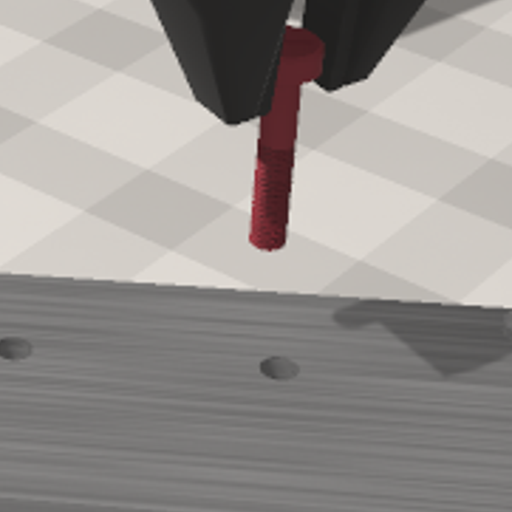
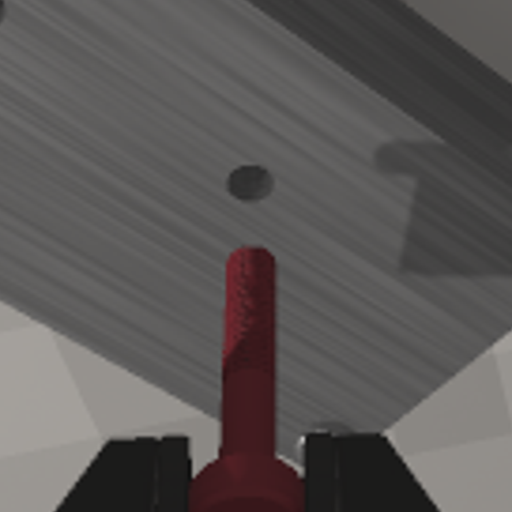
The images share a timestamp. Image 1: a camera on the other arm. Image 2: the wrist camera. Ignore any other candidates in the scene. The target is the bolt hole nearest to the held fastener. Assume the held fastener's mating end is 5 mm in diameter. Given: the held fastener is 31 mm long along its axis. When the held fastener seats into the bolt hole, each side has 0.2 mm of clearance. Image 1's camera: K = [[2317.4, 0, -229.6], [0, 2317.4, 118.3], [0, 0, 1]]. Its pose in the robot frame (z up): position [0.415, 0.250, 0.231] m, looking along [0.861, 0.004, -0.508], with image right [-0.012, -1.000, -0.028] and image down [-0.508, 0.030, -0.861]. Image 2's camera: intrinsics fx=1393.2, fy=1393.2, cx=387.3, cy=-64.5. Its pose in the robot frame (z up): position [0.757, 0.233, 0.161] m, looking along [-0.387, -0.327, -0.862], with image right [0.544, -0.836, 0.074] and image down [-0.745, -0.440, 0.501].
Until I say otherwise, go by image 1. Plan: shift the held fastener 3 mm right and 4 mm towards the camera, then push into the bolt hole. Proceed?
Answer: Yes. It's already straight, so go ahead.
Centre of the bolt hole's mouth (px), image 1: [279, 368]
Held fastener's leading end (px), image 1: [267, 241]
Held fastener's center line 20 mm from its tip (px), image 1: [279, 112]
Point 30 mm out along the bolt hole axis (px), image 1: [298, 181]
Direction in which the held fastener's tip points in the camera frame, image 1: [0.03, 0.86, 0.51]
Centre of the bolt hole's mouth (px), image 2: [250, 183]
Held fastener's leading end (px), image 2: [251, 262]
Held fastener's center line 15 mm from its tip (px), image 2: [249, 380]
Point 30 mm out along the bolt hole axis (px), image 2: [246, 394]
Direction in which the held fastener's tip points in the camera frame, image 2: [-0.07, -0.50, 0.86]
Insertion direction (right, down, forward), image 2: [-0.07, -0.50, 0.86]
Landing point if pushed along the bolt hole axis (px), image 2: [253, 148]
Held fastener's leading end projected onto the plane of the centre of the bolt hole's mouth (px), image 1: [256, 349]

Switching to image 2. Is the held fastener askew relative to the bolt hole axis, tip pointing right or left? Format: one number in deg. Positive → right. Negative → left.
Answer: 0
